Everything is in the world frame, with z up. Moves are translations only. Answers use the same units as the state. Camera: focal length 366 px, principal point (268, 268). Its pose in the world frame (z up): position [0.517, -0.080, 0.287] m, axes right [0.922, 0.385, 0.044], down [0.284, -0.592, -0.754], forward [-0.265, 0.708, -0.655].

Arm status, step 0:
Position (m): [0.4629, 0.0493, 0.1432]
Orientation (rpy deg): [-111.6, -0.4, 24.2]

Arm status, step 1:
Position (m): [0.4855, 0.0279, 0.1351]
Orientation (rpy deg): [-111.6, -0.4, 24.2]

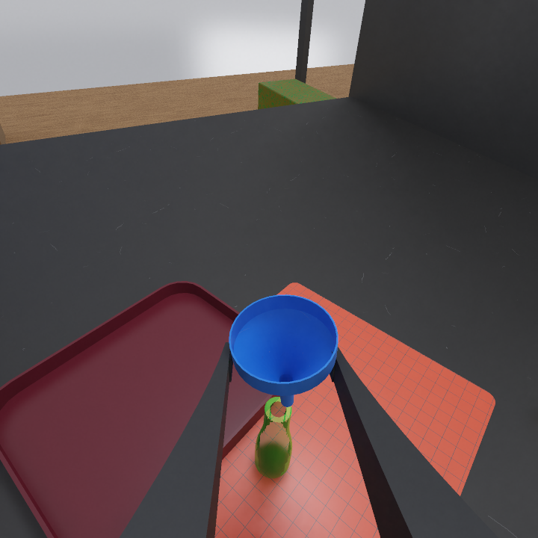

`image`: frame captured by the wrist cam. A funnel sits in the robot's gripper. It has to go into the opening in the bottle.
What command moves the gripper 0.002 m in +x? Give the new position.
[0.4875, 0.0279, 0.1351]
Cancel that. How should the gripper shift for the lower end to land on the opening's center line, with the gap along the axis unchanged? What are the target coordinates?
[0.4802, 0.0302, 0.1351]
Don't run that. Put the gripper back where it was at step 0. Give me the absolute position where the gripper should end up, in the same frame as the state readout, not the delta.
[0.4629, 0.0493, 0.1432]
